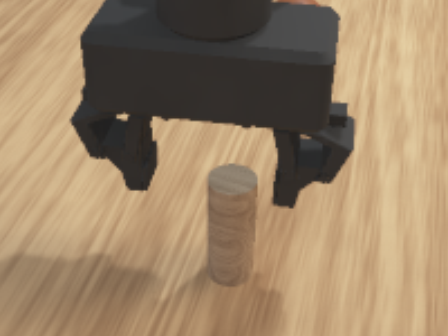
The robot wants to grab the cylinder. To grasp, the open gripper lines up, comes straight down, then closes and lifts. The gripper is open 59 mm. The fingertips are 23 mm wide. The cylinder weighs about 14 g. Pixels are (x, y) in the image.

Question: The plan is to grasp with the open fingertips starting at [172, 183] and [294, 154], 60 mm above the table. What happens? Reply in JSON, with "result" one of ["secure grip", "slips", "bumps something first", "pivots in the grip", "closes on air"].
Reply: {"result": "closes on air"}
